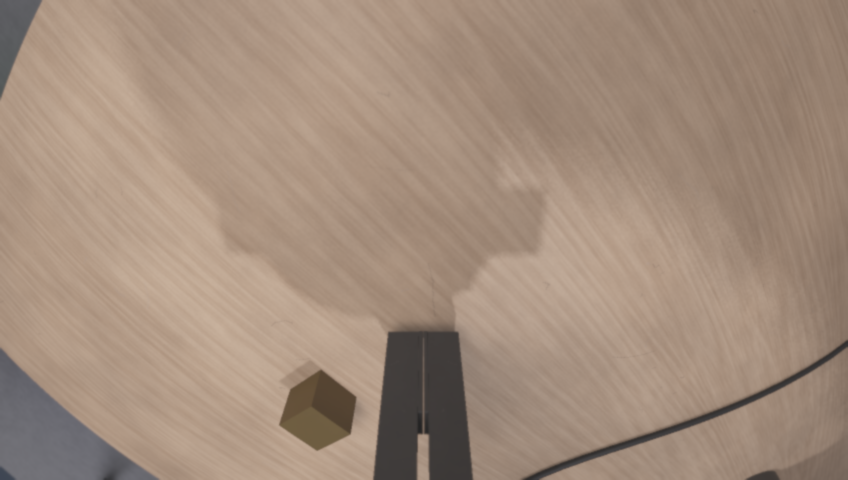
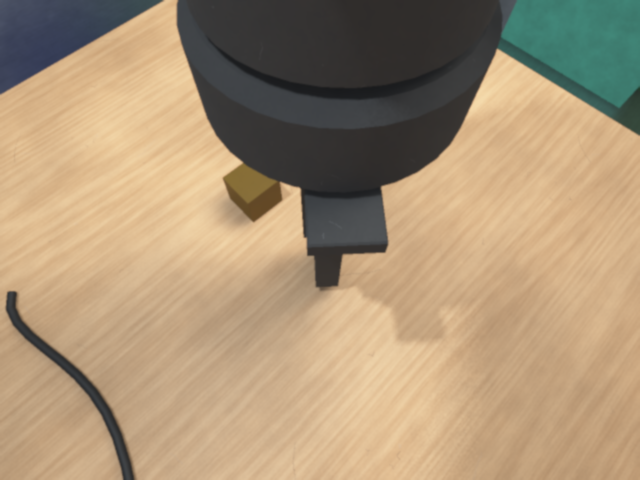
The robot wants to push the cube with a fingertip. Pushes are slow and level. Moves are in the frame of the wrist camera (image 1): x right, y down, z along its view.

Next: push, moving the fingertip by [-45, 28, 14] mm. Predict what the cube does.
It slides, and turns counterclockwise by about 50° (seen from above).

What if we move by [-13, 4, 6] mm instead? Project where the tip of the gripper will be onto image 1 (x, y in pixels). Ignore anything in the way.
[391, 348]

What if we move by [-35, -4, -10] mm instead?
[327, 335]

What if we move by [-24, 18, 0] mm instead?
[362, 385]

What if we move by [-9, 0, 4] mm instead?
[400, 340]
